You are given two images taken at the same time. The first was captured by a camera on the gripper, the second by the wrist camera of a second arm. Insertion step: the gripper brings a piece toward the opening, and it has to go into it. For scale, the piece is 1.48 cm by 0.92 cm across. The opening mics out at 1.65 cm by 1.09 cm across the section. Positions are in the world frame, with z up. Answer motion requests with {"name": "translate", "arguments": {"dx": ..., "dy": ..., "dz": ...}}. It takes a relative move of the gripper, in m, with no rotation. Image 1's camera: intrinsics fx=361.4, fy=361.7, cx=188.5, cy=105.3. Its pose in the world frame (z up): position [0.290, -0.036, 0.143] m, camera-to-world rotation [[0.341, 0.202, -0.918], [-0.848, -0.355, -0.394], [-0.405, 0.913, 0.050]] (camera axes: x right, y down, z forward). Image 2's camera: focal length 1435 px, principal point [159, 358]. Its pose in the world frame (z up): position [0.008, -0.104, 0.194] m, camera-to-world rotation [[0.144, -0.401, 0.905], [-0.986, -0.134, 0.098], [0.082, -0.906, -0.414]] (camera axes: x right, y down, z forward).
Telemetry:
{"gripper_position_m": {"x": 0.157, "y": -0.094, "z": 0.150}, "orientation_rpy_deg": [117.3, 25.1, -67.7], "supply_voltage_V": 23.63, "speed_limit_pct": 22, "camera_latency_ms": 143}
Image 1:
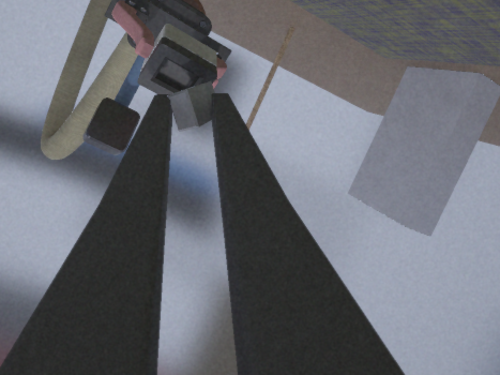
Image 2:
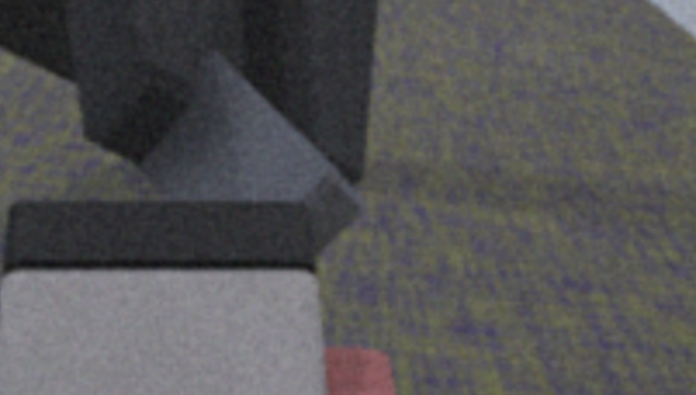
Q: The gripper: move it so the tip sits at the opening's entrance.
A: {"name": "translate", "arguments": {"dx": -0.009, "dy": 0.014, "dz": -0.003}}
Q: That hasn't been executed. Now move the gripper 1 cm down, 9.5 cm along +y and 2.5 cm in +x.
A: {"name": "translate", "arguments": {"dx": 0.025, "dy": 0.095, "dz": -0.010}}
